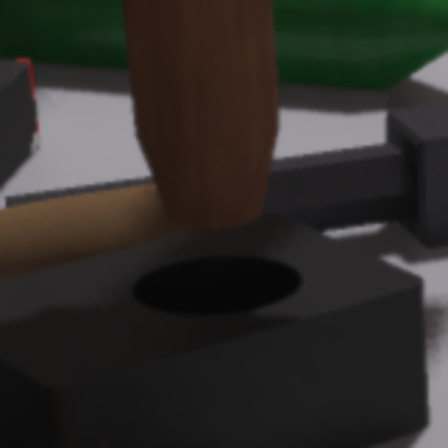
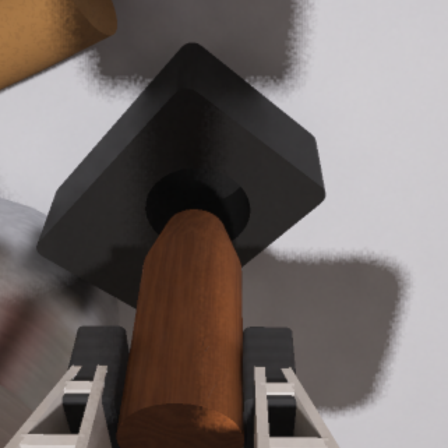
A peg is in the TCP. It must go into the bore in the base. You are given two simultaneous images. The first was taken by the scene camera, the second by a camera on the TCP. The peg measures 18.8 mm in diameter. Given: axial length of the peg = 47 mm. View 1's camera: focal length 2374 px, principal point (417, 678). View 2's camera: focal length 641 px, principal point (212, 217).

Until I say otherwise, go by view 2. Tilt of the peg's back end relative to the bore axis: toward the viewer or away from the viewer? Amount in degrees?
0°
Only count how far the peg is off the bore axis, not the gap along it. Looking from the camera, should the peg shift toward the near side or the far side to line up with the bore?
Far side
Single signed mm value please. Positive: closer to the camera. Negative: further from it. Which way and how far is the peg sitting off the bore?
1.6
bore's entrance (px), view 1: (217, 284)
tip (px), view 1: (214, 214)
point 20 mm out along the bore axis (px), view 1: (204, 136)
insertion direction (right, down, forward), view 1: [0.04, 0.87, 0.49]
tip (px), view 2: (195, 232)
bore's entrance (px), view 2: (197, 211)
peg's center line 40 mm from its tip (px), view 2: (183, 400)
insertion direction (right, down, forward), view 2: [0.03, -0.63, 0.77]
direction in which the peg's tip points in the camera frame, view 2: [0.03, -0.63, 0.77]
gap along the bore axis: 9.1 mm
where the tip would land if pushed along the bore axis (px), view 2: (197, 205)
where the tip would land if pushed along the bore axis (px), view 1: (220, 280)
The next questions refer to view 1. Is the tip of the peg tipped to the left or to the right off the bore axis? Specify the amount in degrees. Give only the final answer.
0°
